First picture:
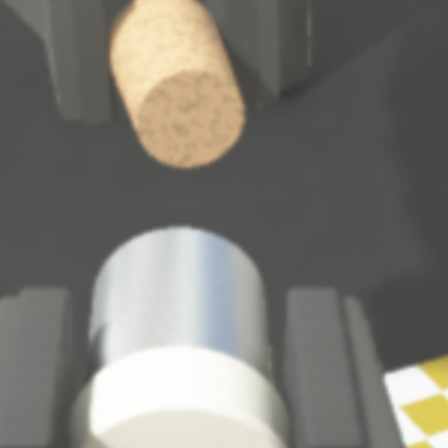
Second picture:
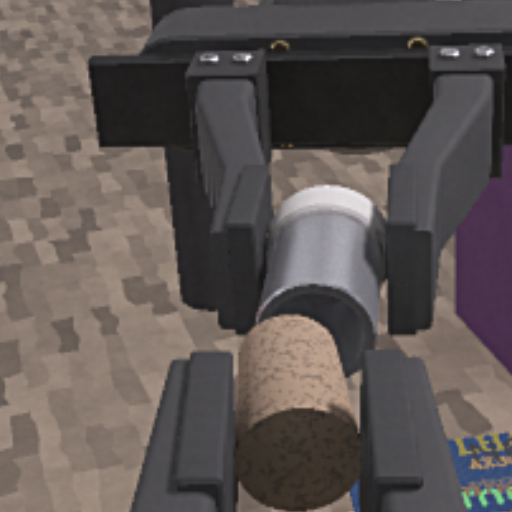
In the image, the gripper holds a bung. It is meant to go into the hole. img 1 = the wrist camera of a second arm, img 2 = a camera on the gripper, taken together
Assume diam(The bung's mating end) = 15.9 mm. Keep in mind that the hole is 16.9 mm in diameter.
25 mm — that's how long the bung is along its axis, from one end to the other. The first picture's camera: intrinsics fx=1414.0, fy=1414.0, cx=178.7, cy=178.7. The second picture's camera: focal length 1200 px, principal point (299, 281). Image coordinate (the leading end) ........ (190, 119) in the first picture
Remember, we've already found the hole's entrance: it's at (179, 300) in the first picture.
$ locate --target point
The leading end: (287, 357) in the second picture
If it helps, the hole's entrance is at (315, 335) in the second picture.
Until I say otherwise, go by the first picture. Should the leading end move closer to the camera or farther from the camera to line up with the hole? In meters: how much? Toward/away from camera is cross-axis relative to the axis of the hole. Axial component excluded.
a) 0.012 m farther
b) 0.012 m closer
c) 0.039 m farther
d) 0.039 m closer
a

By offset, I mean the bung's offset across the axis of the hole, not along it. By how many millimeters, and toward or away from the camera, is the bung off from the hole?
12 mm toward the camera.

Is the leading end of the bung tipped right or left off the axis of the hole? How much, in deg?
9.2 degrees right

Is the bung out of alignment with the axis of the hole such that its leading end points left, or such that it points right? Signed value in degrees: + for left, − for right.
-9.2

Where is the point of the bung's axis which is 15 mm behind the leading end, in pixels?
(173, 72)

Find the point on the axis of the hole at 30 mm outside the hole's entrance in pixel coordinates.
(179, 181)

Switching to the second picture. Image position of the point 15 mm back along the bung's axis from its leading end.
(294, 416)

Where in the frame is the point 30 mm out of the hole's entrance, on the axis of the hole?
(299, 442)

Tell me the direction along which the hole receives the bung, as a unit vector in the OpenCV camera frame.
[0.09, -0.49, 0.87]

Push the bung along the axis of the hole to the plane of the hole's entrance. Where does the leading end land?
(302, 273)

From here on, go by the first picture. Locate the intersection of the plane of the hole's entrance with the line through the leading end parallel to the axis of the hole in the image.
(191, 214)

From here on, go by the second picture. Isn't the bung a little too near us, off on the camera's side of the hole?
Yes

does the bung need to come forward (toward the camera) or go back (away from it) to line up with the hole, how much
back, 12 mm
